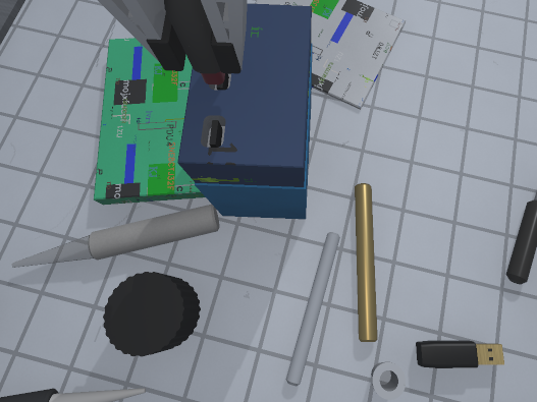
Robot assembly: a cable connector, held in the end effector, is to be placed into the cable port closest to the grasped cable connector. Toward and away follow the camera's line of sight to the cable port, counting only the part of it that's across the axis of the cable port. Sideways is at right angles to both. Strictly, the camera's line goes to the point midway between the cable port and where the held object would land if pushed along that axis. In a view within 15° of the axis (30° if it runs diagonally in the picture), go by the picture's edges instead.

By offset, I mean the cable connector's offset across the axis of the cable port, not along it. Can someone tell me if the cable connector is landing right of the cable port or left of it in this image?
It's landing left of it.
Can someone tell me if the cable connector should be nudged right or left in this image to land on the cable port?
It should be nudged right.
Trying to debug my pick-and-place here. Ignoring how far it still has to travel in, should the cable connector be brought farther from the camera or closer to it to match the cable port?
Closer
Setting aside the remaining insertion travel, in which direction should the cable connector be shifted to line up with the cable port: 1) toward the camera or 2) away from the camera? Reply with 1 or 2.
1
